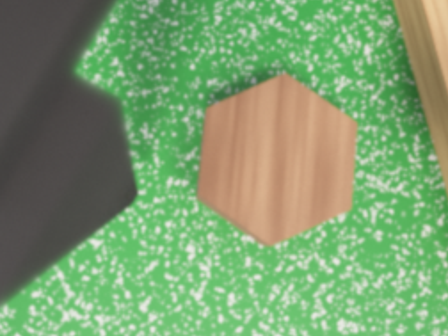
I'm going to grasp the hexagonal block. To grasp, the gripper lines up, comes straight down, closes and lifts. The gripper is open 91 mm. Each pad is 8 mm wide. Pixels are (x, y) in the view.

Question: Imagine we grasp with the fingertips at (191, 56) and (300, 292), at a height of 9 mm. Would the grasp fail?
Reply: No
